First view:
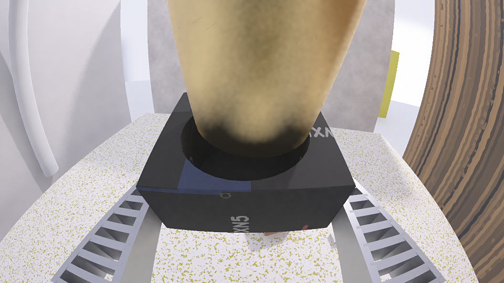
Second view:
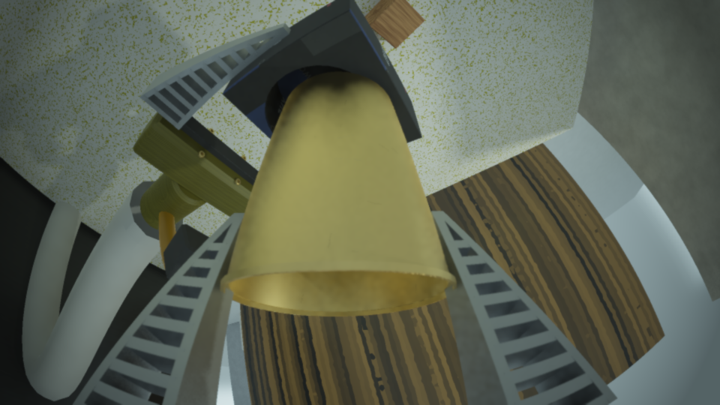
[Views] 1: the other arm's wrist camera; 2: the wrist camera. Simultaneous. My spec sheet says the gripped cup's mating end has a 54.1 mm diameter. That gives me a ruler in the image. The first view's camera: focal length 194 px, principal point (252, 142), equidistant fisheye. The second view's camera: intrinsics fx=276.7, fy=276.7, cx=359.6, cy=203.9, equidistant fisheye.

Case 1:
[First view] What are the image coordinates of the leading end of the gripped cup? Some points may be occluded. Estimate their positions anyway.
(253, 114)

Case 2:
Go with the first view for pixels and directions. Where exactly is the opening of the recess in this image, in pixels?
(244, 128)

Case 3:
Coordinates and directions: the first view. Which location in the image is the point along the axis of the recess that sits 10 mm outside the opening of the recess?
(244, 109)

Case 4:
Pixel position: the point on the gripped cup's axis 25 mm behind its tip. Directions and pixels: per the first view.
(258, 64)

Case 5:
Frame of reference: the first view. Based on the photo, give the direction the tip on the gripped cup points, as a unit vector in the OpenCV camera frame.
[-0.07, 0.73, 0.68]

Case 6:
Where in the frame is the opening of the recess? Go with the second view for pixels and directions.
(321, 116)

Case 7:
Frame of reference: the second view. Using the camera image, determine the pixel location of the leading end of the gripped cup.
(338, 117)

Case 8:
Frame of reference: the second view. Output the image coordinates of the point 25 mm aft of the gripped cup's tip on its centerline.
(338, 155)

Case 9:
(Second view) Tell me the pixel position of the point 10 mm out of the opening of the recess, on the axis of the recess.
(319, 128)

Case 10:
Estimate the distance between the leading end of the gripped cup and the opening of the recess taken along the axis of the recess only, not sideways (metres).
0.0022

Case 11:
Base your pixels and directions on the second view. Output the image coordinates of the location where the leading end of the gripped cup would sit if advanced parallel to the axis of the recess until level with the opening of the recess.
(338, 114)

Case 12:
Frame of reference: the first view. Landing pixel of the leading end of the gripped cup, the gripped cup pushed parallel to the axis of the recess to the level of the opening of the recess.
(253, 118)

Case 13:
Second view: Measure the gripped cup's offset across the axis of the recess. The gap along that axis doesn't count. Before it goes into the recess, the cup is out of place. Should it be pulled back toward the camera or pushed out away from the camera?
Pushed out

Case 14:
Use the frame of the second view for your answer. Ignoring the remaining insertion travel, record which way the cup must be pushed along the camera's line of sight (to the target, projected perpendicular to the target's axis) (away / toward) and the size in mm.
Away, 1.5 mm

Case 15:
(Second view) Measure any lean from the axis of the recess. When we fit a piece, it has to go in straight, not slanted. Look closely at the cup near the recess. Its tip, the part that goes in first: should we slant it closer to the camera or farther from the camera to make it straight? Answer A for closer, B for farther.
B

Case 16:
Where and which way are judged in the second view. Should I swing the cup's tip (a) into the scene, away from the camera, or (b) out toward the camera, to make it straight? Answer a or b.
a

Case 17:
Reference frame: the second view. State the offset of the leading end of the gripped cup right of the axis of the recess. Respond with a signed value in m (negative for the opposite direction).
0.0087

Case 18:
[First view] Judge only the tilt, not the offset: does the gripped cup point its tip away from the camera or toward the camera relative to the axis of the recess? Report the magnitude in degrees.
2 degrees away

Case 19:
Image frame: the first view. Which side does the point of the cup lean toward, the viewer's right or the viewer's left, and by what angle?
The viewer's left, 4°

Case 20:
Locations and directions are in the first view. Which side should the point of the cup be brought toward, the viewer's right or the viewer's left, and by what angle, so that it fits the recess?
The viewer's right, 4°
